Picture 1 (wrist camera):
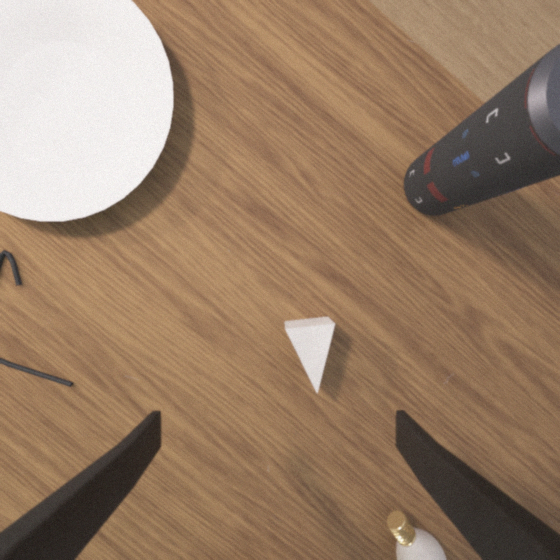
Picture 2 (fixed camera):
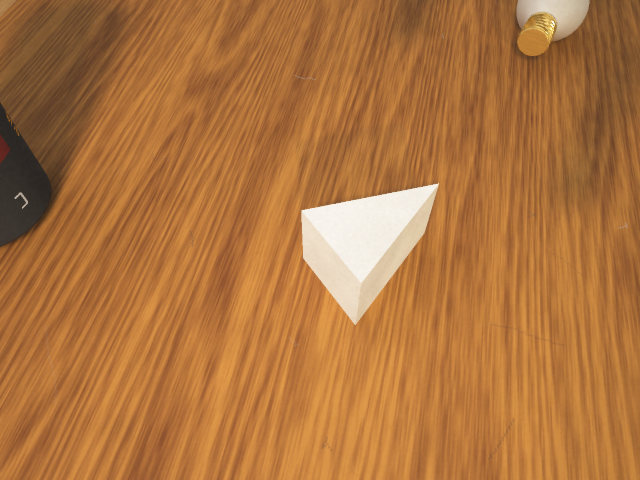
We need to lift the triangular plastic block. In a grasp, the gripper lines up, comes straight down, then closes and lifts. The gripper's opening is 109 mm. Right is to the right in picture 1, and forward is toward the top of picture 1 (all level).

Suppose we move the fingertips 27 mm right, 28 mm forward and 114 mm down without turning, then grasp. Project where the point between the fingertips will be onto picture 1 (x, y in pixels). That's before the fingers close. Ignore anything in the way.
[311, 324]

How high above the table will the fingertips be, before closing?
7 mm

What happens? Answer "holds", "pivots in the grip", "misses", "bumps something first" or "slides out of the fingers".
holds
